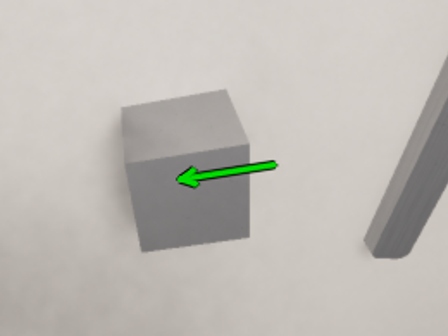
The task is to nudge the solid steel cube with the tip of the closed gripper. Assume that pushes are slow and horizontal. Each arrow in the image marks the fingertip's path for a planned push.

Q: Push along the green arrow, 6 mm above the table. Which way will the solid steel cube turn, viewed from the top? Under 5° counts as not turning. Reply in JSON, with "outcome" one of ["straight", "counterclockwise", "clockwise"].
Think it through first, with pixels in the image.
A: The push goes from (273, 164) to (180, 179).
In the image, it goes mostly left.
The center of mass is at (183, 170). Projected to the push's height, it's at (178, 149).
The push's line passes below the center of mass.
Pushing left, below the center of mass, turns it clockwise.
Answer: {"outcome": "clockwise"}
